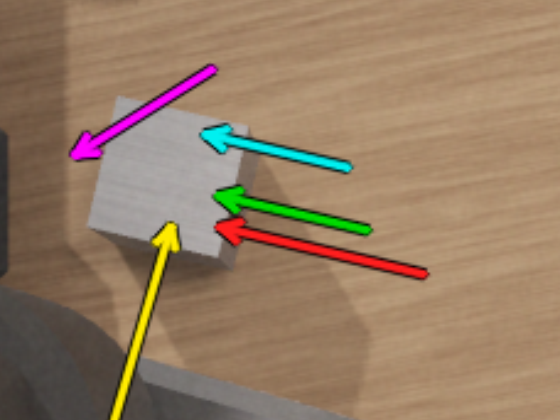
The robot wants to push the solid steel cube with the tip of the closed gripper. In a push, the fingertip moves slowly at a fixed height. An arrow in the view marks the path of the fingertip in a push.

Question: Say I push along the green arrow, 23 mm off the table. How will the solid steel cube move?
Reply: It slides along with almost no turn.
